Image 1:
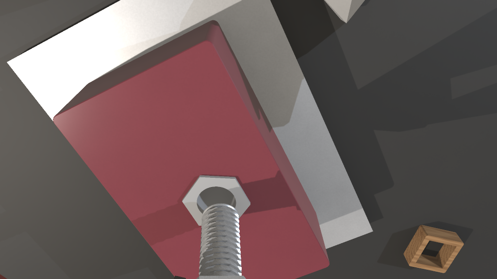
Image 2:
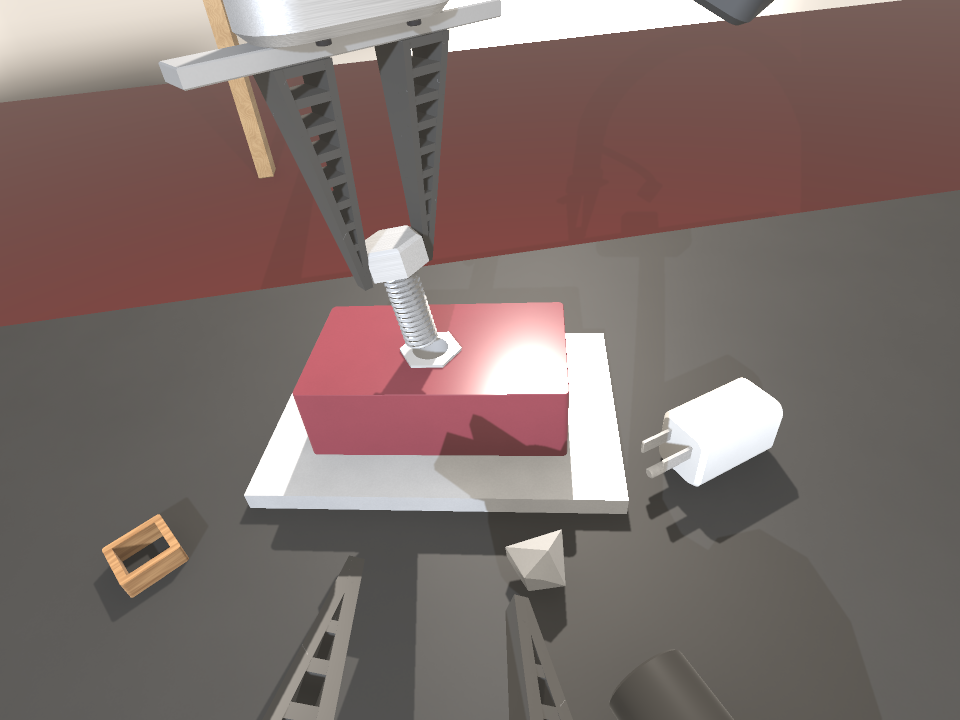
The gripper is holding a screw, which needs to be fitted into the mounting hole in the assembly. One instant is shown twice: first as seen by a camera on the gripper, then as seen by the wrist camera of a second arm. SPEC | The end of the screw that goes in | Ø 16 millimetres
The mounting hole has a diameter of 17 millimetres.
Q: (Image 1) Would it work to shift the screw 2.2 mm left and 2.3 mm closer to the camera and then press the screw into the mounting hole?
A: No. Swing the screw's rear end 2.9° left and 8.6° closer to the camera, pivoting on its tip. Then make that move, and push it straight in.

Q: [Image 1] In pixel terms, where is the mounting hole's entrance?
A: (216, 202)

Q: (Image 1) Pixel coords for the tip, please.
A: (220, 215)

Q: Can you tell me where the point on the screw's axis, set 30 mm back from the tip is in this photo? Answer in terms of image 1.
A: (220, 276)

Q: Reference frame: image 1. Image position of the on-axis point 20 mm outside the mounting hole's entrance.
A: (213, 233)

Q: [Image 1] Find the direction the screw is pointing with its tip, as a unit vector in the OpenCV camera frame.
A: [-0.06, -0.58, 0.81]

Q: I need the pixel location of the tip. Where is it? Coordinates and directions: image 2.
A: (422, 339)

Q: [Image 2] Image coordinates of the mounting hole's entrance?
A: (430, 348)

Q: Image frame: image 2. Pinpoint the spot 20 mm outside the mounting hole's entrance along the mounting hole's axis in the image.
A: (424, 312)

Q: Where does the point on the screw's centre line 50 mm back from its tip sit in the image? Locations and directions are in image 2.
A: (388, 242)

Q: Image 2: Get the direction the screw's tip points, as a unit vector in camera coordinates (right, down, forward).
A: [0.22, 0.79, 0.58]

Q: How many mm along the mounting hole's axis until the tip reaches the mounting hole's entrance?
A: 5.7 mm

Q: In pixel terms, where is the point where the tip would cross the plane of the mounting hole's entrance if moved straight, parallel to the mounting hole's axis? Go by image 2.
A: (423, 348)

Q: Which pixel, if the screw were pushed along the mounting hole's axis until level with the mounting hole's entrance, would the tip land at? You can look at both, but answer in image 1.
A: (221, 207)
